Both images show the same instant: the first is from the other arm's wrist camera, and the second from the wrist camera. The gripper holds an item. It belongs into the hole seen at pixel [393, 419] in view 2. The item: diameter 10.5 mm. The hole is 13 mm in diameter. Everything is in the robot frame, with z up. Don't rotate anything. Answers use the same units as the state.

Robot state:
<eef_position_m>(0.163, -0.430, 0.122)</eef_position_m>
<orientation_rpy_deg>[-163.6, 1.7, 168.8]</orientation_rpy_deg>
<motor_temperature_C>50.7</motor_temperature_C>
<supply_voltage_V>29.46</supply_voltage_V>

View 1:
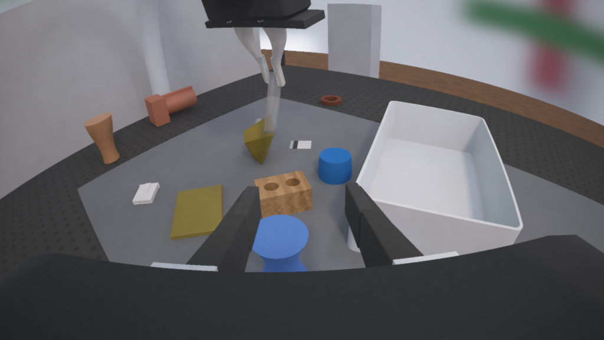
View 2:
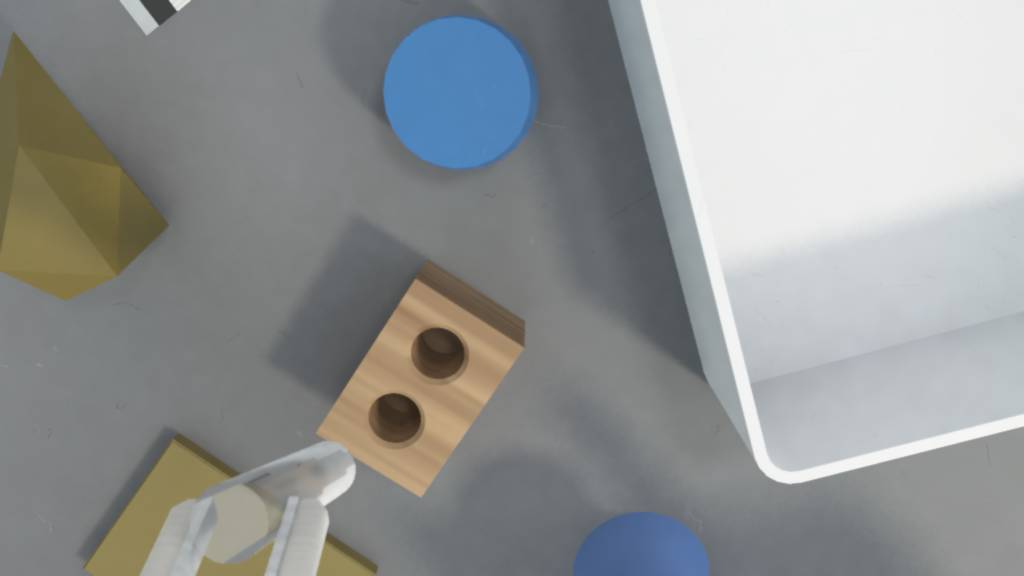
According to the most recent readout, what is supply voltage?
29.46 V
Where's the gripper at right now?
(0.163, -0.430, 0.122)
